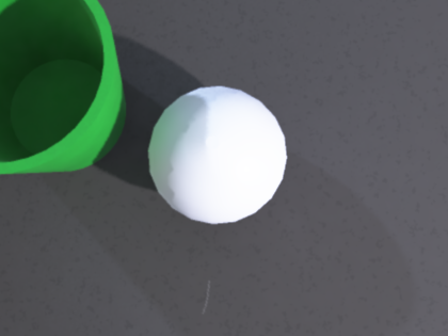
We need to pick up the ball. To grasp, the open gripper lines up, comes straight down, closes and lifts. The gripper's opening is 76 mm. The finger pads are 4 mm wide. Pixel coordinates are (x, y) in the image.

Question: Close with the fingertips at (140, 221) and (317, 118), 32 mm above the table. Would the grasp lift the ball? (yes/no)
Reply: yes
